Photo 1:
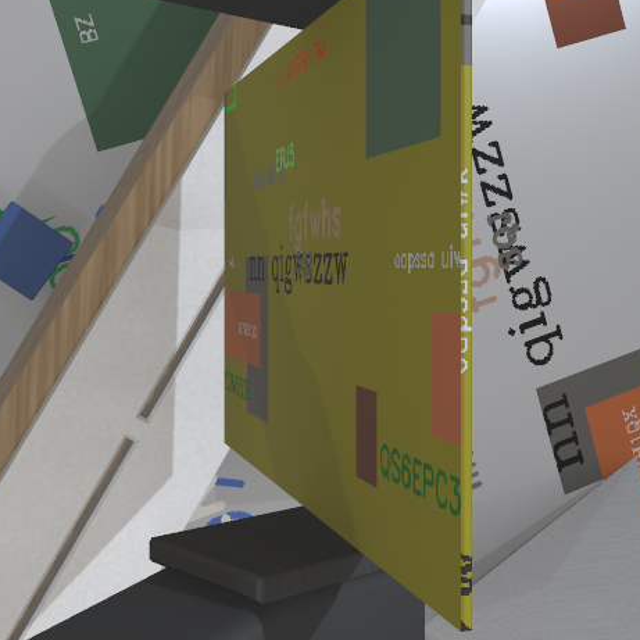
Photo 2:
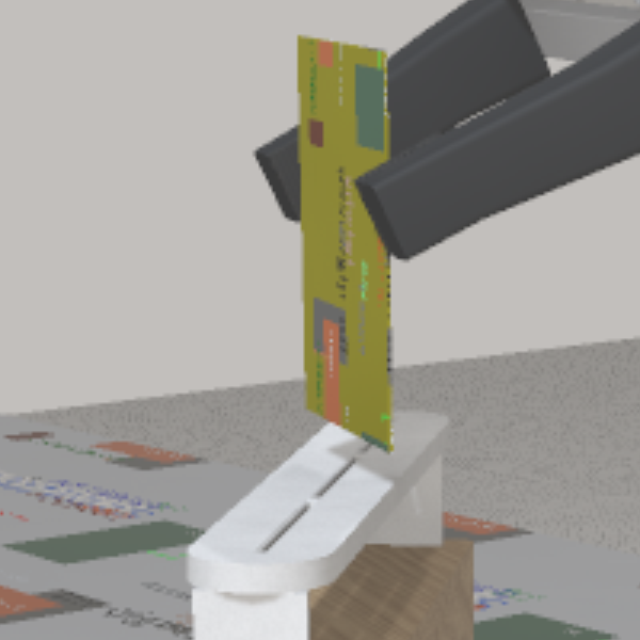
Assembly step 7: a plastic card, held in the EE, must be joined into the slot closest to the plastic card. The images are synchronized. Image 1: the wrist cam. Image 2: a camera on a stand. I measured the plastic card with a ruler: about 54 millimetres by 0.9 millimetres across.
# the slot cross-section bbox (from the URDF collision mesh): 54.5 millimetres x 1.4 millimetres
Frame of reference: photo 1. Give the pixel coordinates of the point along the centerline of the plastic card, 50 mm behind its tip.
(322, 267)

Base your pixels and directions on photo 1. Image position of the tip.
(226, 267)

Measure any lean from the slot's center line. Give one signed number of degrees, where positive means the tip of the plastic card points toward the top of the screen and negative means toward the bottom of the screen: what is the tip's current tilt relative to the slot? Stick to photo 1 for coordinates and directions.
-2

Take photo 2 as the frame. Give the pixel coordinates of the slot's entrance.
(337, 475)

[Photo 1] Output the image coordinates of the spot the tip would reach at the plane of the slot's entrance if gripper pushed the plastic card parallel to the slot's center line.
(215, 265)

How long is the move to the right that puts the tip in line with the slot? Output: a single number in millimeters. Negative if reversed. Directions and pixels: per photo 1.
2

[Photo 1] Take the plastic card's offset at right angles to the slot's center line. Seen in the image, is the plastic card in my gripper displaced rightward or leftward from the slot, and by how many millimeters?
Leftward, 2 mm

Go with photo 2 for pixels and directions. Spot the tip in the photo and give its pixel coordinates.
(347, 430)

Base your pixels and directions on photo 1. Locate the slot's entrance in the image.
(228, 272)

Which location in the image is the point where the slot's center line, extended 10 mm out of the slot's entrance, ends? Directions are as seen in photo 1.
(240, 275)

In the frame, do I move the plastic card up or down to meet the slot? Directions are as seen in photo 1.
down

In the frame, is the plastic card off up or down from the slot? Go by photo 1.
up

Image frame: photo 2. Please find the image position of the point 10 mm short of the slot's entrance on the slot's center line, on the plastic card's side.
(336, 431)

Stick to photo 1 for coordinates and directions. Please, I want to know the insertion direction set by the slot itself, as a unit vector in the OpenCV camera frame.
[-0.27, -0.04, 0.96]

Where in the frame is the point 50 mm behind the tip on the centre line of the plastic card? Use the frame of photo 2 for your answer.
(343, 208)

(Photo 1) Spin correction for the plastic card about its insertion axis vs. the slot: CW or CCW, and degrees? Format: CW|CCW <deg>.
CW 30

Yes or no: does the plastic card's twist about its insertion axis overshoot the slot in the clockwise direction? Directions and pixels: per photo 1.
No

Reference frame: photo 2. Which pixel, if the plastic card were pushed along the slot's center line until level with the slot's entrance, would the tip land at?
(348, 475)

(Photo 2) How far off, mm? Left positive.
-2 mm

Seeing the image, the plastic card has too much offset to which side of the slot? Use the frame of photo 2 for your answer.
The right

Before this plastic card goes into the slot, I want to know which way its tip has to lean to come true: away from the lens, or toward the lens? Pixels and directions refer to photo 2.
Toward the lens

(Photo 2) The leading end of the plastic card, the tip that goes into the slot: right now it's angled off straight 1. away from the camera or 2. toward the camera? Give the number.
1
